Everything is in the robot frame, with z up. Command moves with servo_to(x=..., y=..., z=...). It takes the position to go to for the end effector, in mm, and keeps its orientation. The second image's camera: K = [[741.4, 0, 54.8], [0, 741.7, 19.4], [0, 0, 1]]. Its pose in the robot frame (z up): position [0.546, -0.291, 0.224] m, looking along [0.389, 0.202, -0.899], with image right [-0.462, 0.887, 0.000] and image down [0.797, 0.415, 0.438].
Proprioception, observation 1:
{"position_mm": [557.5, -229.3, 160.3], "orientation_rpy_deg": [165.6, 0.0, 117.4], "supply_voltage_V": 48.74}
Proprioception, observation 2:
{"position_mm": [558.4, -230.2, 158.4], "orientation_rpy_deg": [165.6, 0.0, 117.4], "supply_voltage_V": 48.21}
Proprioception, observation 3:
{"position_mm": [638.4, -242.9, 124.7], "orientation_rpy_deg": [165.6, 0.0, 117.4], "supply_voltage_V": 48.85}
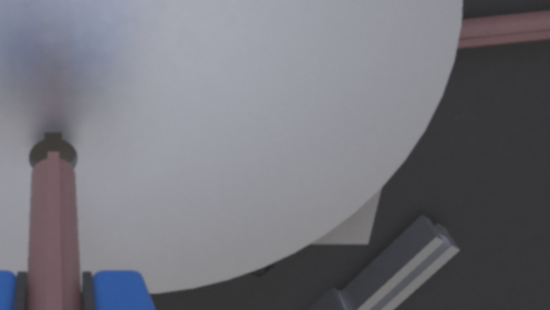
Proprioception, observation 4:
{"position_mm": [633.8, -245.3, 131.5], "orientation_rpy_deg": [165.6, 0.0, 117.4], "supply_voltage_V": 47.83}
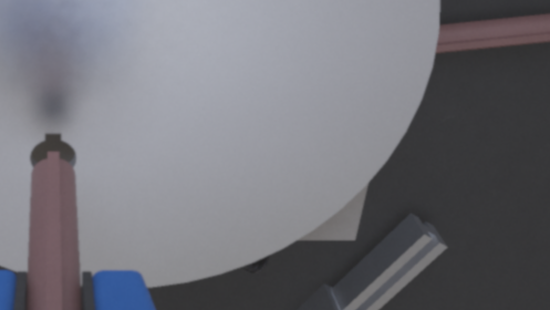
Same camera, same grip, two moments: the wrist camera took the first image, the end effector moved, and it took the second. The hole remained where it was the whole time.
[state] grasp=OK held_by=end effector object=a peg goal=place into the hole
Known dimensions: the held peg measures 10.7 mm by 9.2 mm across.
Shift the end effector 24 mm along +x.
servo_to(x=657.8, y=-245.3, z=131.5)
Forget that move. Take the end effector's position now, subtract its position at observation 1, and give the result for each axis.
[76.3, -16.0, -28.8]
